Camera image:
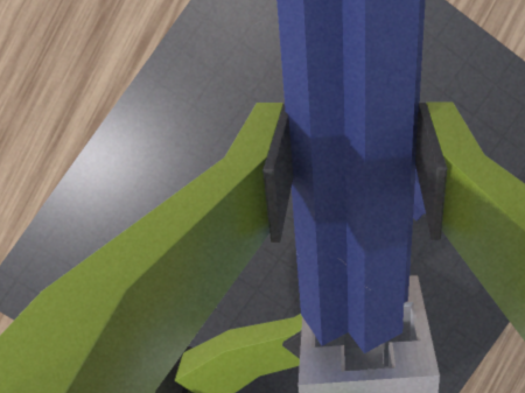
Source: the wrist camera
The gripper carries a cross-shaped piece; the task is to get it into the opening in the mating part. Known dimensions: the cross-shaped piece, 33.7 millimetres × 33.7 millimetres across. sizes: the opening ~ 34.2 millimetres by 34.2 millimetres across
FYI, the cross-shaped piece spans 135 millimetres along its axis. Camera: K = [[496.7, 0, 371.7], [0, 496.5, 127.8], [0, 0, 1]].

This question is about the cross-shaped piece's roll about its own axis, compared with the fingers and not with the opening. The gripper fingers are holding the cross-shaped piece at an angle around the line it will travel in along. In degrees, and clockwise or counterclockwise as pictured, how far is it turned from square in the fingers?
32 degrees, counterclockwise

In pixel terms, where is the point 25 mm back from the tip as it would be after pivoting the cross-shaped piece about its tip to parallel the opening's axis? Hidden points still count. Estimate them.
(354, 253)

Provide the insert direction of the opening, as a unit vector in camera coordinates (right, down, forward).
[0.00, 0.89, 0.45]

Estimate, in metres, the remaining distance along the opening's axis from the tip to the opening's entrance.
0.0057 m

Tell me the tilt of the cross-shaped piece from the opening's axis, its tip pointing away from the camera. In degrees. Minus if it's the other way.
0

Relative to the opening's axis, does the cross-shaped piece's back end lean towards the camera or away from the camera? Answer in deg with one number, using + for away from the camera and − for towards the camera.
0

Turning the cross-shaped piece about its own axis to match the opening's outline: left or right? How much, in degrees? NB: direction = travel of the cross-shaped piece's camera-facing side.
29° left

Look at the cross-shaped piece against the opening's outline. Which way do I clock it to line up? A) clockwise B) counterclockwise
A

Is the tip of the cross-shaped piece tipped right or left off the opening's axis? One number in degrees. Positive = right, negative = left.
-1

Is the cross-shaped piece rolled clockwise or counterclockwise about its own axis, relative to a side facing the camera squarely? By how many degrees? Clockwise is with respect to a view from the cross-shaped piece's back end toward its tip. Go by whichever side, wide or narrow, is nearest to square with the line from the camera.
31° counterclockwise

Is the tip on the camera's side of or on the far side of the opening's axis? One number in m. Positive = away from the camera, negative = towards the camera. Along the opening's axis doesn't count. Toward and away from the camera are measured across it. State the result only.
0.0006

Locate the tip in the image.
(355, 310)

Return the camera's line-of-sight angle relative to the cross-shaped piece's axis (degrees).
43

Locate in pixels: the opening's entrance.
(365, 323)

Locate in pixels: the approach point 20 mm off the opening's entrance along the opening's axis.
(364, 279)

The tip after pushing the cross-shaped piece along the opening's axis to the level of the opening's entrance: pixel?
(356, 322)
